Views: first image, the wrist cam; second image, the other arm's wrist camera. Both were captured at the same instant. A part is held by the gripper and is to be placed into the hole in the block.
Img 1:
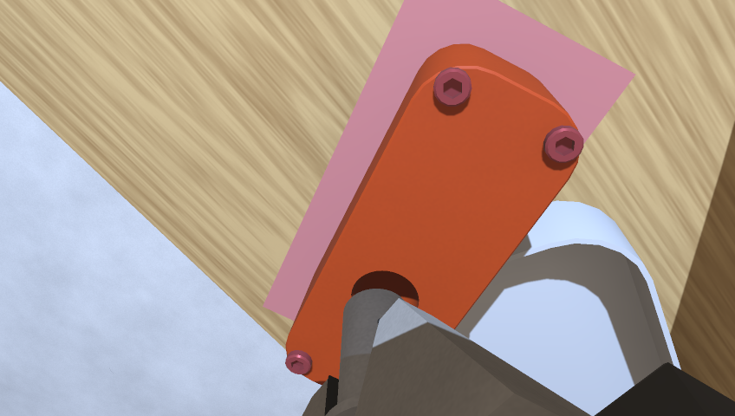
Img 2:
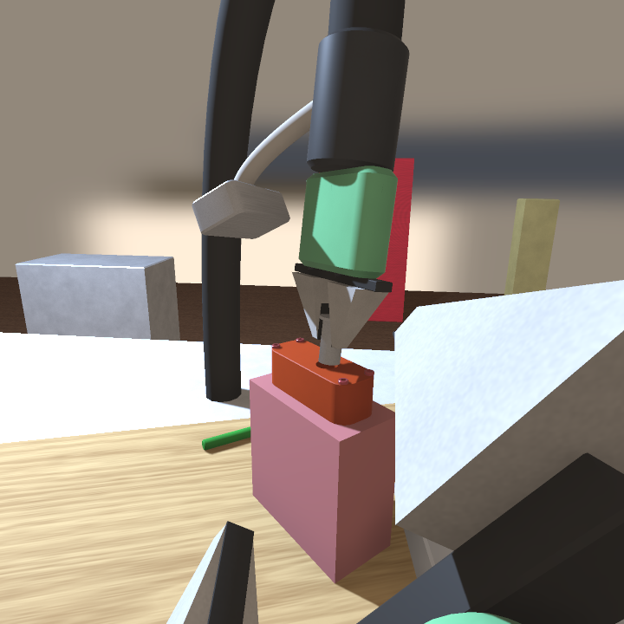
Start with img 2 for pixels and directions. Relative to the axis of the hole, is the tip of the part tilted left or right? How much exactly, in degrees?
Left, 5°
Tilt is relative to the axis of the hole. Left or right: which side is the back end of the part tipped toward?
Right
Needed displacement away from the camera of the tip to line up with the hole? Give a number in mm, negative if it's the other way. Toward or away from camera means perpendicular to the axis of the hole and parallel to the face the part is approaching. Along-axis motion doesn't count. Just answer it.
2.5
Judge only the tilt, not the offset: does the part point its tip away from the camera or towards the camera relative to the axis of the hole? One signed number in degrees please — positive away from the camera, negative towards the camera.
-6
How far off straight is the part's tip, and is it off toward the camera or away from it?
6°, toward the camera
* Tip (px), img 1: x=376, y=314
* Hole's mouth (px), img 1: x=384, y=299
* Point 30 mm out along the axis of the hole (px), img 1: x=366, y=405
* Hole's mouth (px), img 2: x=326, y=364
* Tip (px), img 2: x=329, y=362
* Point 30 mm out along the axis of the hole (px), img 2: x=327, y=323
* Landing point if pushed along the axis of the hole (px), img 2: x=329, y=365
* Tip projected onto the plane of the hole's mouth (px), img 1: x=377, y=306
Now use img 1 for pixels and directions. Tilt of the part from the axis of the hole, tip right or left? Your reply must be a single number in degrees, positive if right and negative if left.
-8
